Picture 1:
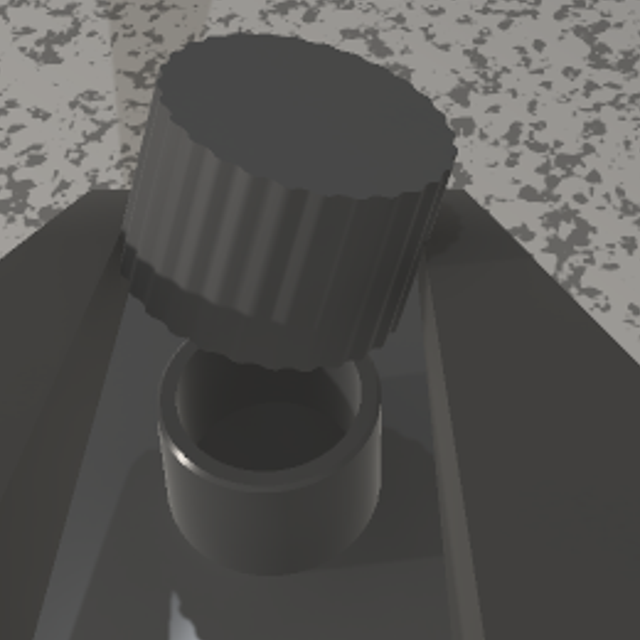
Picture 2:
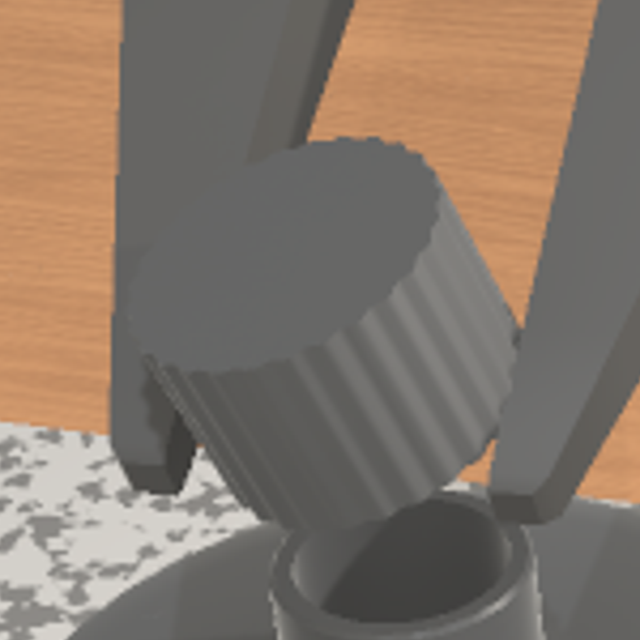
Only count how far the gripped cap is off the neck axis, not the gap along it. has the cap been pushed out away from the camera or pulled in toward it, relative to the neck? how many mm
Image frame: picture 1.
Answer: pushed out away from the camera, 1.4 mm
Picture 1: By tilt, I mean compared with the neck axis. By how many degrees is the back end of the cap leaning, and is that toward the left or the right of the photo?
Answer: 16°, toward the right.
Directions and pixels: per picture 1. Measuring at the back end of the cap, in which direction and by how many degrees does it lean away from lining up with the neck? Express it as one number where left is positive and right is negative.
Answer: -16°
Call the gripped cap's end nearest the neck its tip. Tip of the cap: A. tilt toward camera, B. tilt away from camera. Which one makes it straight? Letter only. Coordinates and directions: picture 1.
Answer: B
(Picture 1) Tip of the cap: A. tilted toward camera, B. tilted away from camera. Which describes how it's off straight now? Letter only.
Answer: A
